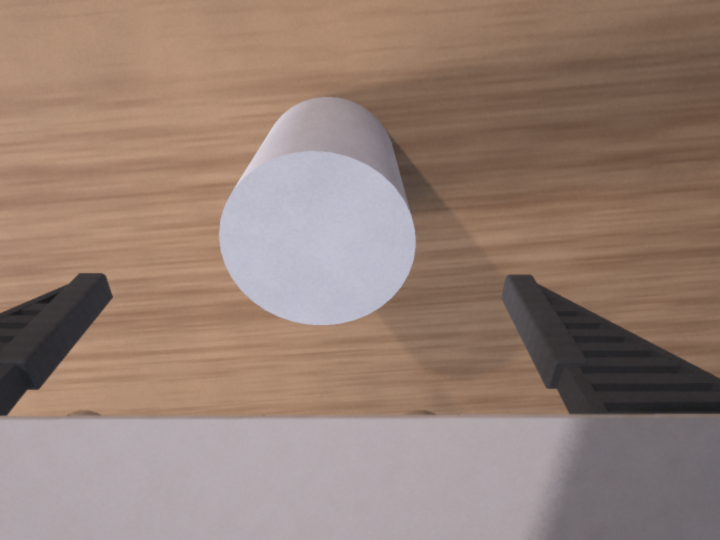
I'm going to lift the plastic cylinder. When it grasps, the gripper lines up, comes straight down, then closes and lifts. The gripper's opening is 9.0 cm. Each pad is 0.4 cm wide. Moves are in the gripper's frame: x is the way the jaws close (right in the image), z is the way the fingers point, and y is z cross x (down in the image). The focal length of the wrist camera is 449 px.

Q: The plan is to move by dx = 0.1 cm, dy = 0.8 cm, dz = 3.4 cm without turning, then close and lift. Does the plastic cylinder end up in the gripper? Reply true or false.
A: false

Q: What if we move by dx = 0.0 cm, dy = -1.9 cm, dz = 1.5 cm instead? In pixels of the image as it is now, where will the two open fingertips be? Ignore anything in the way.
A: (117, 182) and (499, 184)

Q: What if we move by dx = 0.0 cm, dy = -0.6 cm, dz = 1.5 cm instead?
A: (131, 233) and (490, 235)

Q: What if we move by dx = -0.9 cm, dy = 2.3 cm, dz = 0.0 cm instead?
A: (97, 360) and (451, 360)

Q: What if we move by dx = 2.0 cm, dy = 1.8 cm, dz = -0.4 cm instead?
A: (205, 357) and (576, 357)

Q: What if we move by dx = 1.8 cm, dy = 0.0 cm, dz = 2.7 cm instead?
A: (219, 233) and (538, 235)
